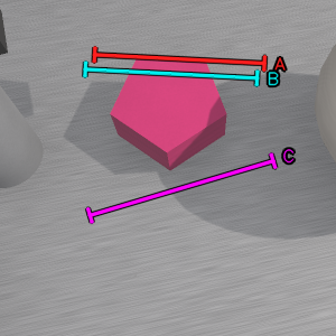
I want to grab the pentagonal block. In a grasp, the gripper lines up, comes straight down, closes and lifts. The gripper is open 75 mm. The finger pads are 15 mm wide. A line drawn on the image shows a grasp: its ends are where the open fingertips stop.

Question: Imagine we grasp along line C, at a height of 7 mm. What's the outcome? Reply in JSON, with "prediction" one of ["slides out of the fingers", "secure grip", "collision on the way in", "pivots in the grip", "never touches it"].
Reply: {"prediction": "never touches it"}
